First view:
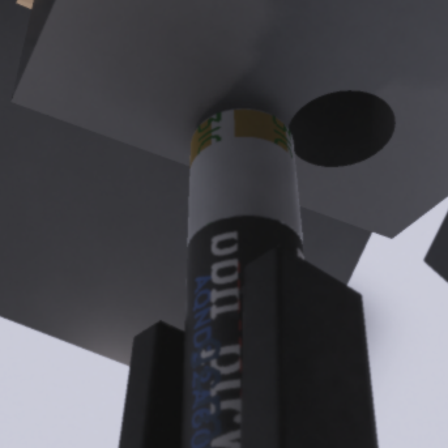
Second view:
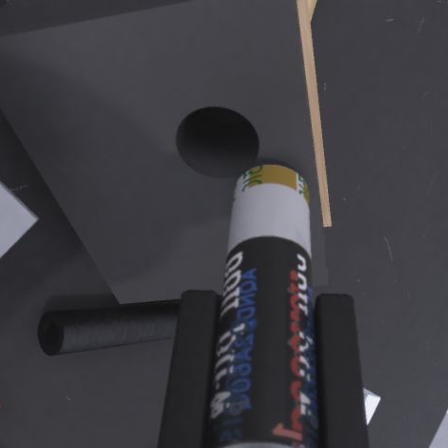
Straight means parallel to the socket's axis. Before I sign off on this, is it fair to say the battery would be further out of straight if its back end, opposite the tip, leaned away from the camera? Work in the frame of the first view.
No
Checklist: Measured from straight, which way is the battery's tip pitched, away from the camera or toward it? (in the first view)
The tip is pitched 2° away from the camera.
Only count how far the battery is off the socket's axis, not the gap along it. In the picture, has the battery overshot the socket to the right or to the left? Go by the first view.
It has overshot to the left.
